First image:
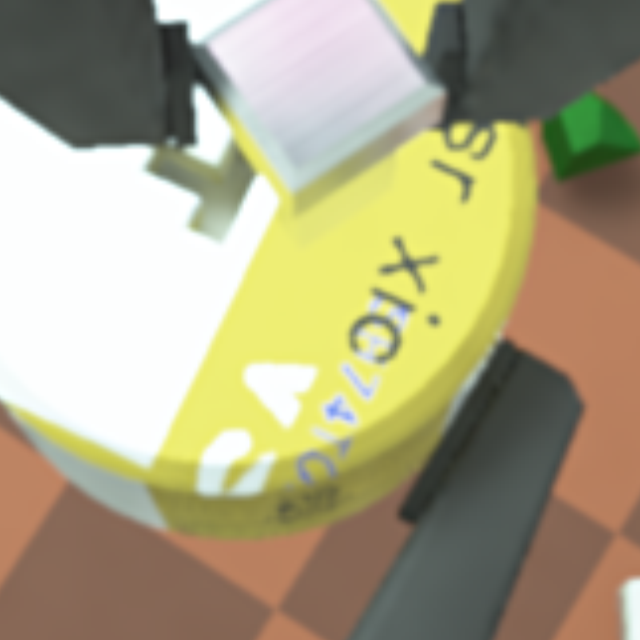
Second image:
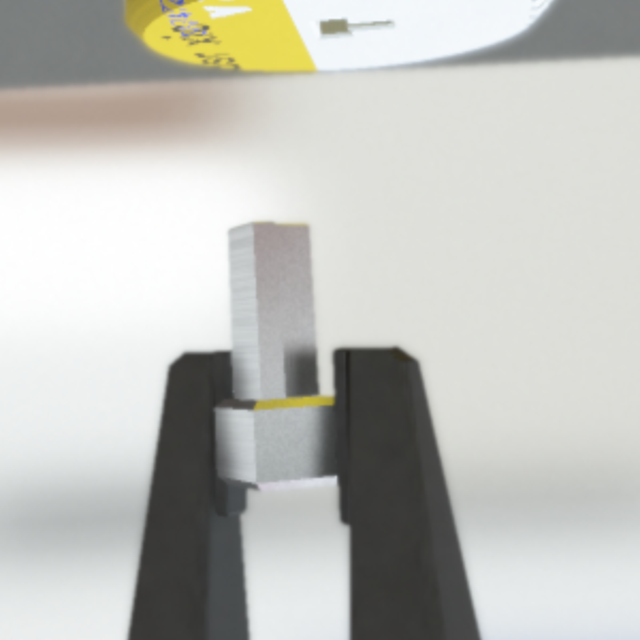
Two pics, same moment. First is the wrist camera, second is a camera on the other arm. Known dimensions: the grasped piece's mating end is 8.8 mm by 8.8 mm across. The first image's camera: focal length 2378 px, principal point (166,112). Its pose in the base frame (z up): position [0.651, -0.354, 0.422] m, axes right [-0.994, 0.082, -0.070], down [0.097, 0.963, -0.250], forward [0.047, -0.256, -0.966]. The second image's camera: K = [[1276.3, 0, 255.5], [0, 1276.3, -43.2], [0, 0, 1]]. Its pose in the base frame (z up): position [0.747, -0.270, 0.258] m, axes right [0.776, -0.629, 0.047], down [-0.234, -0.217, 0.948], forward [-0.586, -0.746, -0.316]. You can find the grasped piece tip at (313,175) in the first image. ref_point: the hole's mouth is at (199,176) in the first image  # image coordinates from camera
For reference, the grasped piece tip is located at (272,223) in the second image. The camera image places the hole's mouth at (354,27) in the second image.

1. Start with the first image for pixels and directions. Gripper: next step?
Turn the grasped piece 30 deg counterclockwise, as seen from its back end. Move the grasped piece 10.0 mm left and 6.3 mm toward the top of the picture. Then push it straight in.
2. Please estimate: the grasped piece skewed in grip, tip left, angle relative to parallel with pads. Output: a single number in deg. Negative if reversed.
-1
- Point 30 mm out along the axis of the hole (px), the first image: (182,79)
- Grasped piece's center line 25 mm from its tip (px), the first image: (315,84)
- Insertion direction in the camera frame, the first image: [0.05, 0.27, 0.96]
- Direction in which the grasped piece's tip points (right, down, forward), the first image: [0.05, 0.27, 0.96]
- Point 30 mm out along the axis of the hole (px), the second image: (371,267)
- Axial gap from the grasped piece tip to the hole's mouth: 24.2 mm
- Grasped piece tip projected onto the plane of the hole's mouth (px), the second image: (262,32)
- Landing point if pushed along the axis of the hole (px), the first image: (312,244)
